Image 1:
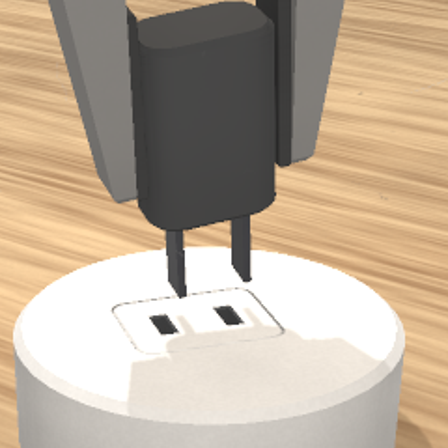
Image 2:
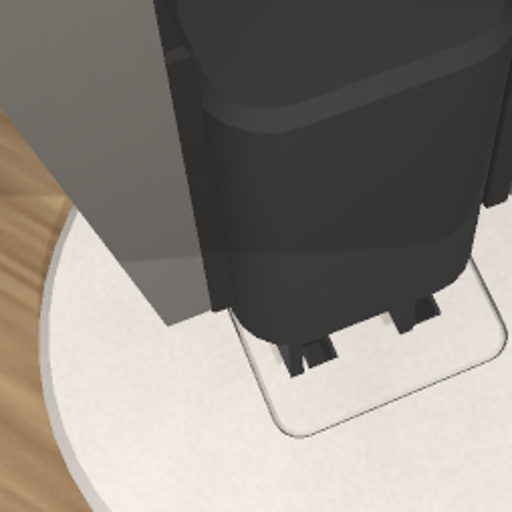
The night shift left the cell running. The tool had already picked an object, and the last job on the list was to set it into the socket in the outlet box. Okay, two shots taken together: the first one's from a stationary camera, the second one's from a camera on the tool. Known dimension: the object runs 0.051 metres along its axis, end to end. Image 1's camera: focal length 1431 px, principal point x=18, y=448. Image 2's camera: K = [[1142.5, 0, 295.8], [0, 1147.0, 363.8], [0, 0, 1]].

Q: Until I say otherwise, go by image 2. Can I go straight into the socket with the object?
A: Not yet. Swing the object's upper end 3.6° left and 8.2° to the near side, pivoting on its bottom. Move the object 2.6 mm right and 4.2 mm to the far side. Then push it straight in.
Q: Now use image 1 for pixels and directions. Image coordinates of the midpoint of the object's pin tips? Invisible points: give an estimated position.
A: x=209, y=282
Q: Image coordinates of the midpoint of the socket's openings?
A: x=196, y=319
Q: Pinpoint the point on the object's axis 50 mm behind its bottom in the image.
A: x=198, y=27
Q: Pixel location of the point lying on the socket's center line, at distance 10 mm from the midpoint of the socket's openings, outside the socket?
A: x=197, y=270
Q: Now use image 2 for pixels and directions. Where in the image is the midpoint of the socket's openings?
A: x=361, y=309
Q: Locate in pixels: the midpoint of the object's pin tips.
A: x=340, y=331
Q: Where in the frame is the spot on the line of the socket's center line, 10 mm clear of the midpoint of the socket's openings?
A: x=358, y=278
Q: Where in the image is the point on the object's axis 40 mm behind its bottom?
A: x=340, y=97
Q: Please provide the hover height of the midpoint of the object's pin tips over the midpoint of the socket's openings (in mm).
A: 5.6 mm
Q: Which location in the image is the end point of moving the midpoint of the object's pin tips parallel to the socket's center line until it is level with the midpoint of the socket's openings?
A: x=342, y=346
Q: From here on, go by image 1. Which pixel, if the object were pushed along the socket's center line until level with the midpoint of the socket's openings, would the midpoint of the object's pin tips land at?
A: x=209, y=310
